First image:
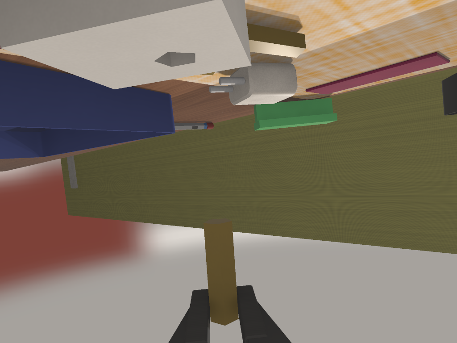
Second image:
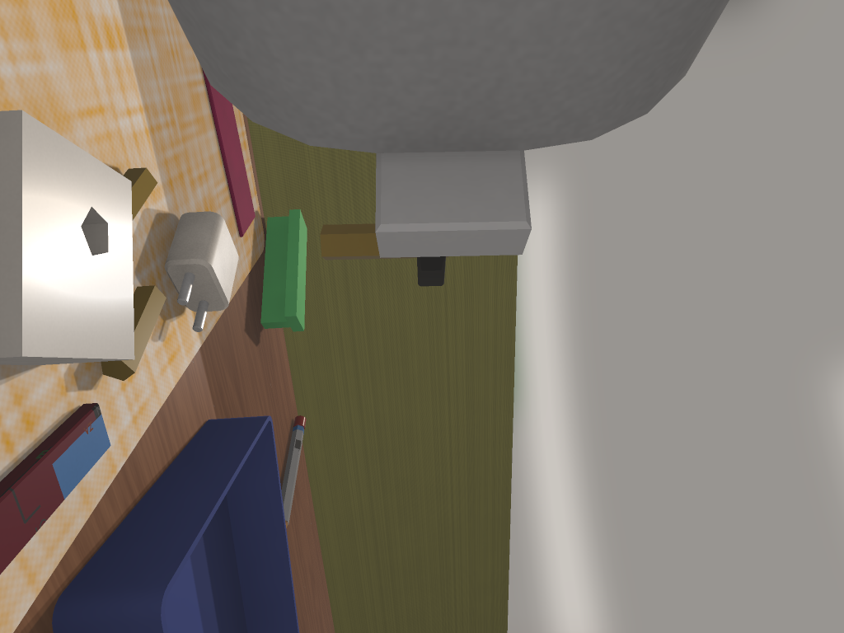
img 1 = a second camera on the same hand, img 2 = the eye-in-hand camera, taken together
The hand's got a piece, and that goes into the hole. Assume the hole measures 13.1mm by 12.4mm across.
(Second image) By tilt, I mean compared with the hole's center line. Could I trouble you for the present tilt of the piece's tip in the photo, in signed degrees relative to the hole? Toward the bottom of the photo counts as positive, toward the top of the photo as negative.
-2°
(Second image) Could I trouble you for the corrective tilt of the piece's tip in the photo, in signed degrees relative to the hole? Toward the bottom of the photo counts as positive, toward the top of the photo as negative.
+2°
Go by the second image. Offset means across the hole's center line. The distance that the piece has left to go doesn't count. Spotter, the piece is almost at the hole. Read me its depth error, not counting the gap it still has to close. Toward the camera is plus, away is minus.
-25.4 mm
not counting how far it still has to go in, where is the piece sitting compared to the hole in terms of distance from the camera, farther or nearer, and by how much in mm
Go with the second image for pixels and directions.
farther, 25.4 mm
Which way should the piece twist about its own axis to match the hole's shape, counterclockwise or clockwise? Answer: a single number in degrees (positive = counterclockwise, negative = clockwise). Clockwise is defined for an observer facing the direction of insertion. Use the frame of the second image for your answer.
15
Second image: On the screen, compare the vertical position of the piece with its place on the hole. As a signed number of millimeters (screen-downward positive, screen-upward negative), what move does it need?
-6.5 mm
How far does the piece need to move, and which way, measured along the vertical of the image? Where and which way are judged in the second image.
6.5 mm toward the top
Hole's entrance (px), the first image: (176, 59)
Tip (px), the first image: (217, 221)
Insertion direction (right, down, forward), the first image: [-0.11, -0.99, -0.04]
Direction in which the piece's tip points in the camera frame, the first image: [-0.07, -1.00, -0.04]
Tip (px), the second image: (323, 243)
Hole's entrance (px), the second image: (96, 232)
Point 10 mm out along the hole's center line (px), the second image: (134, 230)
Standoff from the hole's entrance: 55.5 mm
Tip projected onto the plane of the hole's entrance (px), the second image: (144, 253)
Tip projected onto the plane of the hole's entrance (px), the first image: (201, 80)
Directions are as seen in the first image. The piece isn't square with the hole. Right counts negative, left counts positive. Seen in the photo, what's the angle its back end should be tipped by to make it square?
-2°
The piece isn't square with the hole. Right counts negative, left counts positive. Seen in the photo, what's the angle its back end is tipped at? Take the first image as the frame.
2°
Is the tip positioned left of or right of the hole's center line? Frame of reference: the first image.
Right
